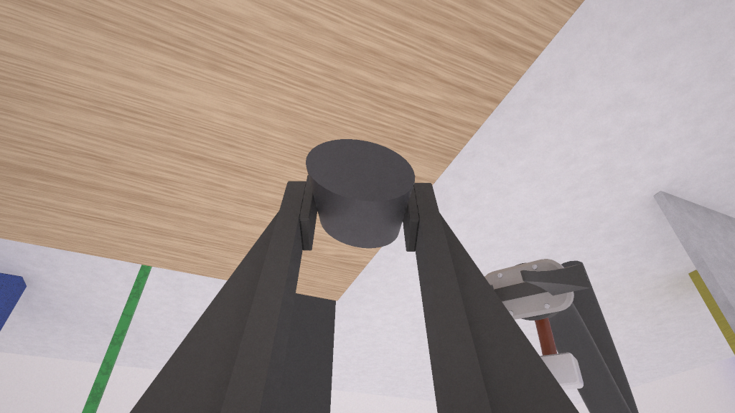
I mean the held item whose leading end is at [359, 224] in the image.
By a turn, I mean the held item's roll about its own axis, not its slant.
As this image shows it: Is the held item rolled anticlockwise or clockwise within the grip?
Clockwise
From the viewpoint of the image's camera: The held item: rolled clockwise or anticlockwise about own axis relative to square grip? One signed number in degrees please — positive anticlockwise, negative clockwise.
-13
